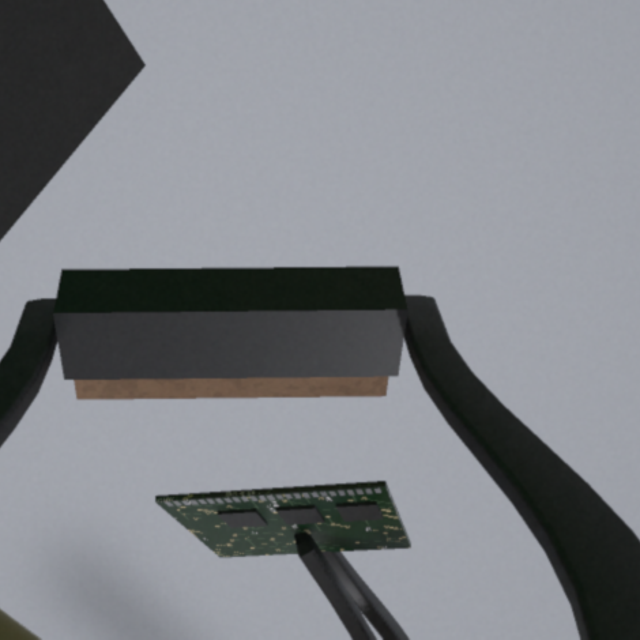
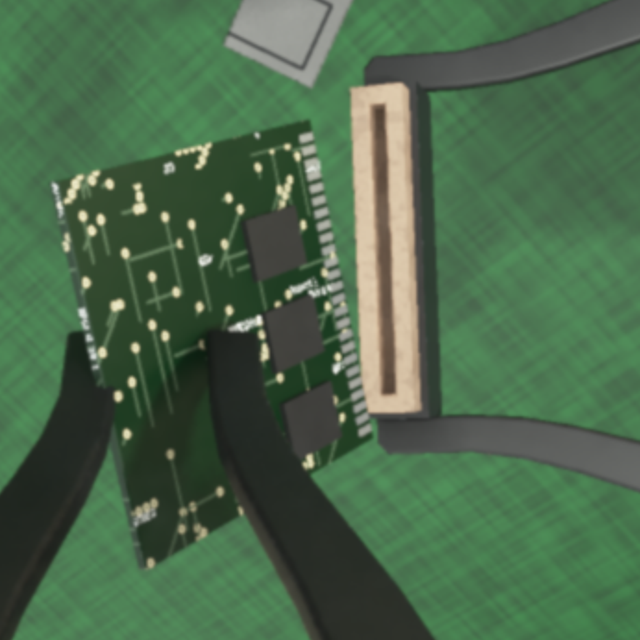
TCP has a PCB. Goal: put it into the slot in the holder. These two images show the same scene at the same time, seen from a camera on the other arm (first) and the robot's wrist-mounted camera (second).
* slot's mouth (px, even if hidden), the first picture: (231, 380)
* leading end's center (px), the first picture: (267, 491)
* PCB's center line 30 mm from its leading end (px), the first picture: (293, 524)
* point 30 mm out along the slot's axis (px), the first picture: (232, 477)
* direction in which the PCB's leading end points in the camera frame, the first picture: [-0.24, -0.44, -0.87]
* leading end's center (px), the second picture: (339, 281)
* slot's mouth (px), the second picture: (382, 248)
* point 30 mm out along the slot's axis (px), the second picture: (347, 236)
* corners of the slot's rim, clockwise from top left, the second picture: (368, 104), (384, 102), (395, 394), (379, 394)
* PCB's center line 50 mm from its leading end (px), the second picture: (136, 364)
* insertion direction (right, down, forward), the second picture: [0.34, 0.00, 0.94]
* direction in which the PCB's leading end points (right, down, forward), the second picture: [0.64, -0.26, 0.73]
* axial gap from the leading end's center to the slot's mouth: 0.0356 m
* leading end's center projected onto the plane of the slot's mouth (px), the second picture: (381, 290)
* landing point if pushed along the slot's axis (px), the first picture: (270, 378)
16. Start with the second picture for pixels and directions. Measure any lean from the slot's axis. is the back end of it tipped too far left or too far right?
left
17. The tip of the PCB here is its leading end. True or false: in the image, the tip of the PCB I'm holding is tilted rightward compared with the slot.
True
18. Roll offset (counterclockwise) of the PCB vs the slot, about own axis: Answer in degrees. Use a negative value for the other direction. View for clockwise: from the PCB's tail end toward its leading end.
+4.0
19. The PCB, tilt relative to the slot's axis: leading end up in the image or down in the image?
up
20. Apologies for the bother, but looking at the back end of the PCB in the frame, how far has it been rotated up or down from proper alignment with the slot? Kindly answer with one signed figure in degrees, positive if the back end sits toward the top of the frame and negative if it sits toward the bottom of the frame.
-15.0°
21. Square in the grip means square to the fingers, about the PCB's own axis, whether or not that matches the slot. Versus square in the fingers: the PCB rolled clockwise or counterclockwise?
counterclockwise
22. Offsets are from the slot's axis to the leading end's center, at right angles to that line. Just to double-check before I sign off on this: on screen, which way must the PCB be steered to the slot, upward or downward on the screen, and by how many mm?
Upward, 7.8 mm
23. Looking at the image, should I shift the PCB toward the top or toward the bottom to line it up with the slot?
Shift it toward the top of the image.
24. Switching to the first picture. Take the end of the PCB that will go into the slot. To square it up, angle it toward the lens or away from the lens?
Away from the lens
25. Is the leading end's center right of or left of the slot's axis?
right
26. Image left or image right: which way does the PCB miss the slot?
Image right
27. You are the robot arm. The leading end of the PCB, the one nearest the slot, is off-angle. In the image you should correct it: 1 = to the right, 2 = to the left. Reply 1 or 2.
1
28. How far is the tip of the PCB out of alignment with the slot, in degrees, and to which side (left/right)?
13.6 degrees, left
